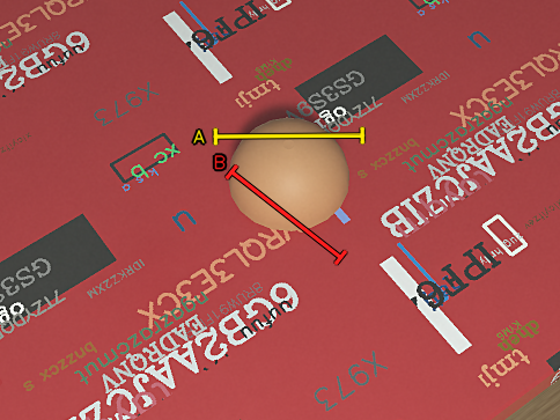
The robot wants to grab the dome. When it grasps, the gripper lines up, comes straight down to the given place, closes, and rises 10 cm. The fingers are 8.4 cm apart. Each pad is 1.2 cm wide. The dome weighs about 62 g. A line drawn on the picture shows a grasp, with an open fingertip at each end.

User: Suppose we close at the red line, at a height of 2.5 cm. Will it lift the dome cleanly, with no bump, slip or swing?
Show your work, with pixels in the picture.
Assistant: Open fingertips: (231, 171) and (340, 257)
Way in: clear.
The fingers overlap it by 0.1 cm from their tips.
They only catch its edge, so the first finger pushes it aside.
Answer: No
